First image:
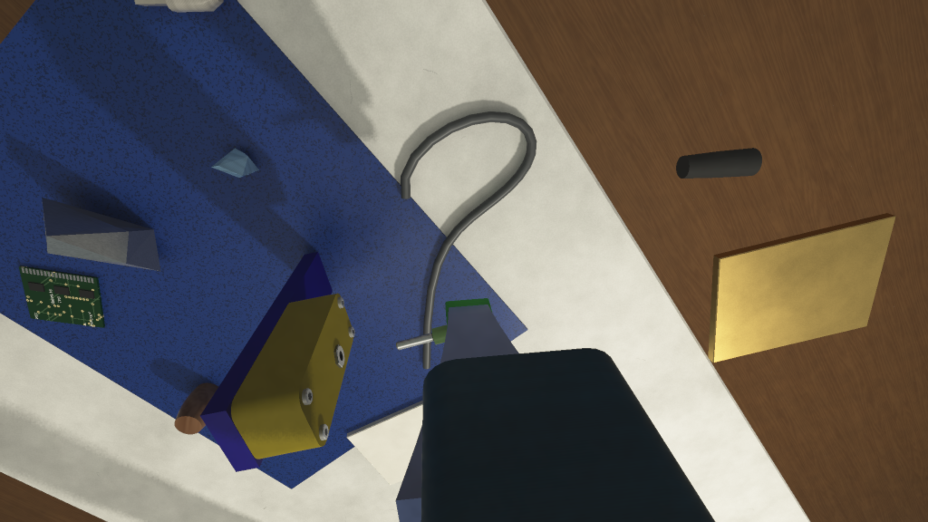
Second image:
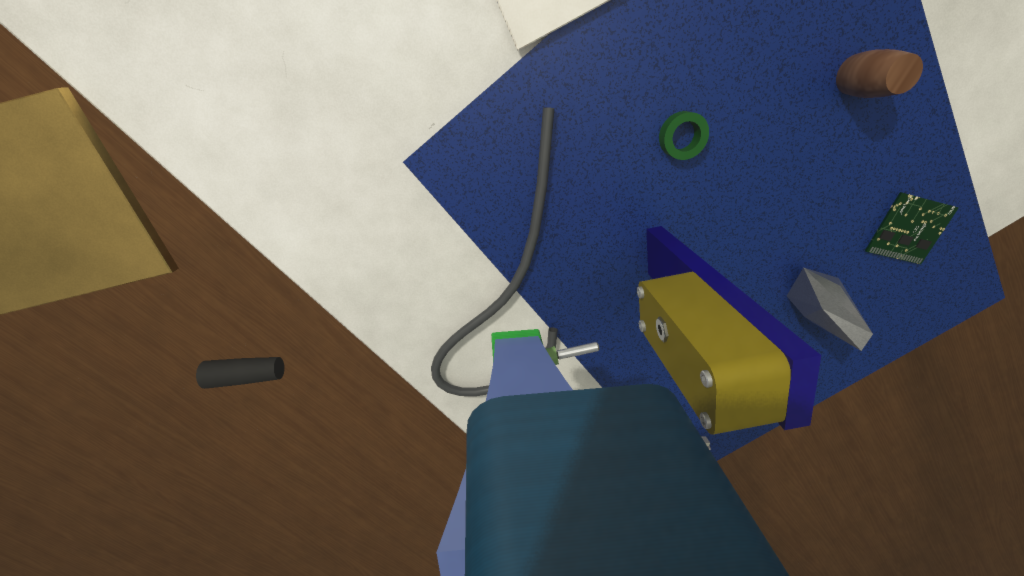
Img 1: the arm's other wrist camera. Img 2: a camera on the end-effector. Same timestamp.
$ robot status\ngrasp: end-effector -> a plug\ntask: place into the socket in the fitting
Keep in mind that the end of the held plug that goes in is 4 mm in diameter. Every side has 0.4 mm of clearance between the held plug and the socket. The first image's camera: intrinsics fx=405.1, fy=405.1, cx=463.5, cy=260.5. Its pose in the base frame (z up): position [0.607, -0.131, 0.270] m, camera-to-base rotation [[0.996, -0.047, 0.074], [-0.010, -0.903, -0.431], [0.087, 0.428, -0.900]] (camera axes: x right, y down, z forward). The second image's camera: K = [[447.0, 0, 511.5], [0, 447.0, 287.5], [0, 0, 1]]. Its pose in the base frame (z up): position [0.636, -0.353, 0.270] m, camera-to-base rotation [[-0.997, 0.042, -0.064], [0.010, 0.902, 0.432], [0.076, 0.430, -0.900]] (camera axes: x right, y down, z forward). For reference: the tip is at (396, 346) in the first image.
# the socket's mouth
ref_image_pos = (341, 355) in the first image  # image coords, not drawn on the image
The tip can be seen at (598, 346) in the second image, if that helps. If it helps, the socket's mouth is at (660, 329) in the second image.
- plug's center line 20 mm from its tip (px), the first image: (437, 335)
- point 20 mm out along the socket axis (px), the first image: (382, 347)
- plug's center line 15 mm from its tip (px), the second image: (563, 353)
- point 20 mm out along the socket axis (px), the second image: (614, 338)
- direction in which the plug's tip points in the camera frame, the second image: [0.97, -0.22, -0.05]
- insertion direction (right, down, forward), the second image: [0.98, -0.19, -0.01]
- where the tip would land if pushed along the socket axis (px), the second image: (662, 334)
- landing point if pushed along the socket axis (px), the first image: (339, 357)
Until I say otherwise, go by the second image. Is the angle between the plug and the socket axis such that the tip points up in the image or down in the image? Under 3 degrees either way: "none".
none
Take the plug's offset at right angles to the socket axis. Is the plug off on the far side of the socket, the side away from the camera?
No
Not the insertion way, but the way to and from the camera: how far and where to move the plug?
1.3 mm farther from the camera
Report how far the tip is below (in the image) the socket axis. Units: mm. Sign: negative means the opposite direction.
1.9
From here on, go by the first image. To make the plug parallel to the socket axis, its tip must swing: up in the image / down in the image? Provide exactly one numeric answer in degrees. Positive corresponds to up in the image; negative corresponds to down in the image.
3
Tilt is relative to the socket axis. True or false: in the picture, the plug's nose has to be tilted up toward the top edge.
True
